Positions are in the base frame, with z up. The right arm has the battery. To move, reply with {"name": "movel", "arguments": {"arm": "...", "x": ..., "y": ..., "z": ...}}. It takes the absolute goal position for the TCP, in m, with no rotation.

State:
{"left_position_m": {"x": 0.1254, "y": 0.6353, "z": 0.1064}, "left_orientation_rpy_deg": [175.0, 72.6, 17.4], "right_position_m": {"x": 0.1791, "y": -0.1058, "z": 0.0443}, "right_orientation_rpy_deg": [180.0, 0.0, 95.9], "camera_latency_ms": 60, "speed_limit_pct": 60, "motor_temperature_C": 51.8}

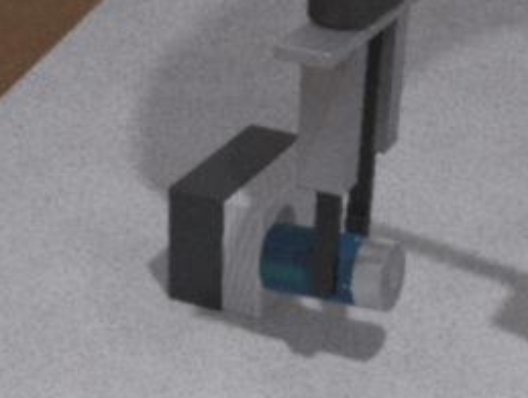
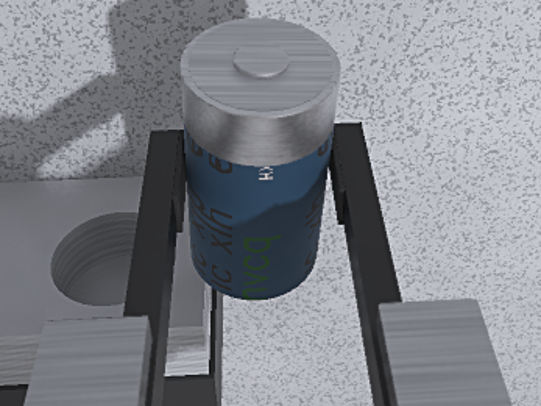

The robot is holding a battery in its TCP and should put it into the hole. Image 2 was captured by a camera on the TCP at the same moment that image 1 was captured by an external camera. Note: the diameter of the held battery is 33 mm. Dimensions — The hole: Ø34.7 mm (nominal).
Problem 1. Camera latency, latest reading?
60 ms
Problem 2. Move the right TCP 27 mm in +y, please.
{"name": "movel", "arguments": {"arm": "right", "x": 0.1791, "y": -0.0788, "z": 0.0443}}
